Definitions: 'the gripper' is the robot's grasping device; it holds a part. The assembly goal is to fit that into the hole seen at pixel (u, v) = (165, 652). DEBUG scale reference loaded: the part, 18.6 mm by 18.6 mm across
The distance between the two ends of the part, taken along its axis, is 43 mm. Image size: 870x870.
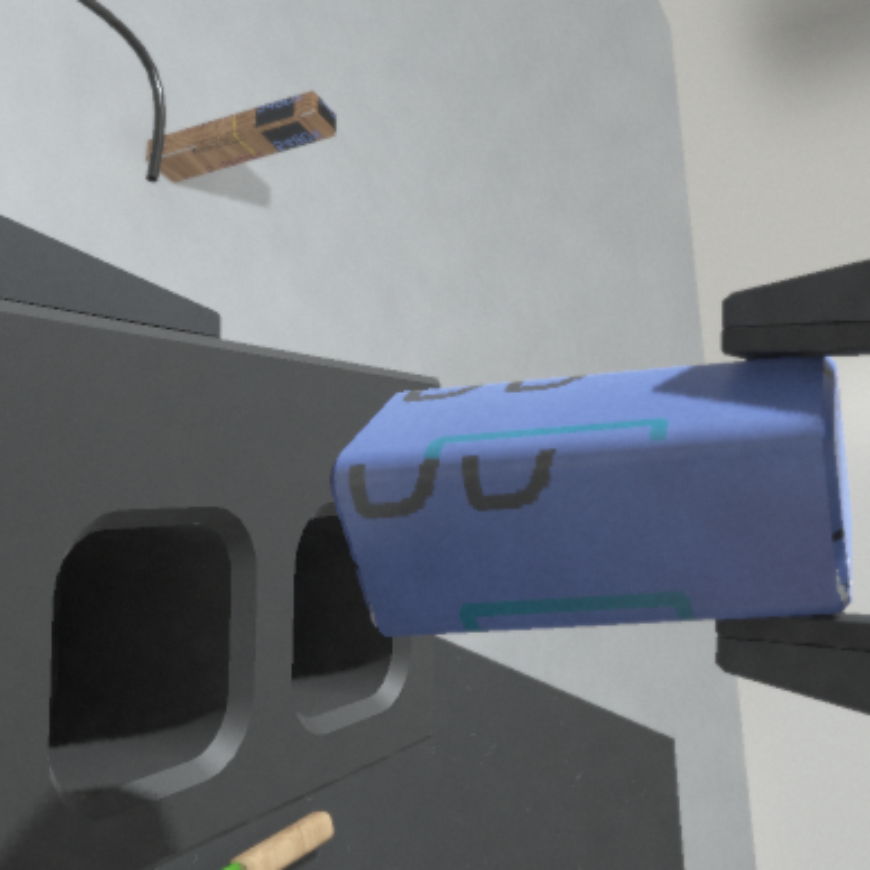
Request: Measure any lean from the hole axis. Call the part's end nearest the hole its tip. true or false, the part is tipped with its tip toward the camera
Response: true
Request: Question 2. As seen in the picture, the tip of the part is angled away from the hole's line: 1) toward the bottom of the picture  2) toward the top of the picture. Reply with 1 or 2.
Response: 1
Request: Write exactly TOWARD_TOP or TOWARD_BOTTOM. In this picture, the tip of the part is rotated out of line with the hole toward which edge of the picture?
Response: TOWARD_BOTTOM
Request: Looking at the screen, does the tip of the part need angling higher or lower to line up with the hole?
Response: Higher
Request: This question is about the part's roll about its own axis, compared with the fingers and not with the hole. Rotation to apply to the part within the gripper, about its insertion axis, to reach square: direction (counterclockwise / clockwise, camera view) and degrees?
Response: clockwise, 27°
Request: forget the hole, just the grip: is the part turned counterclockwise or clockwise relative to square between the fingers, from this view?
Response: counterclockwise
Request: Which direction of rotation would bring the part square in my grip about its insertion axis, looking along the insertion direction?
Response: Clockwise
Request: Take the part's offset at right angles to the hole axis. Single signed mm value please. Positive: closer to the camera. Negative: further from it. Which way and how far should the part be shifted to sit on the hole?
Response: -3.1
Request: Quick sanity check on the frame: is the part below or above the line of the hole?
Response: Above
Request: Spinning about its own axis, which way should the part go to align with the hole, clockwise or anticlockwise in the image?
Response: It should go clockwise.
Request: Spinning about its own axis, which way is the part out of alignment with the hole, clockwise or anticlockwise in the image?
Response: It's out anticlockwise.
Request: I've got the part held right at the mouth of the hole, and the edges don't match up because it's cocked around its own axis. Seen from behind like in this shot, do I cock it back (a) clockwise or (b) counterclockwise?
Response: a
